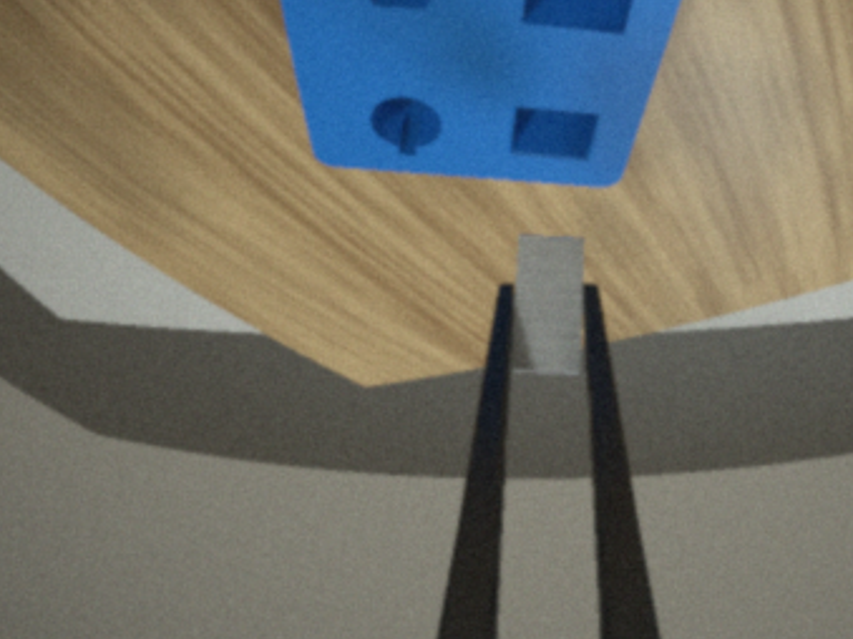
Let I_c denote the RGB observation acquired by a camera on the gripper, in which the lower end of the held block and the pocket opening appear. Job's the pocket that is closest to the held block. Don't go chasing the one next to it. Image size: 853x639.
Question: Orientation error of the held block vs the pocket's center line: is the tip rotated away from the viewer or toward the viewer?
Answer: toward
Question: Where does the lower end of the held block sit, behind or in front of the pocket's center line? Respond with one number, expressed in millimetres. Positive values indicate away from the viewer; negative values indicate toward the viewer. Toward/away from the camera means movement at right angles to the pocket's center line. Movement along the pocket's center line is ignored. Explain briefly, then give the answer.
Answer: Tip at [551, 241], pocket at [552, 135]
Gap along the axis ≈ 27.8 mm
Pushed straight in, it lands at [551, 149]
Its miss has a component of 14.4 px away from the viewer
Scale that way ≈ 2.69 px/mm
Offset = 14.4 / 2.69 = 5.4 mm
Answer: +5.4
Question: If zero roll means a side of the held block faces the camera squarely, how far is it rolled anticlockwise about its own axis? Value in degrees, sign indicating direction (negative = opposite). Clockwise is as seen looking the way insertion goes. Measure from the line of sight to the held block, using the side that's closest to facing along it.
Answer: +1
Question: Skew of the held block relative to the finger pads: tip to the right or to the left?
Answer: right
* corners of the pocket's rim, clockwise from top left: [515, 108], [598, 116], [586, 159], [510, 153]
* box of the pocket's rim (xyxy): [510, 108, 598, 159]
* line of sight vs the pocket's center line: 47°
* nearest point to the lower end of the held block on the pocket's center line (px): [553, 228]
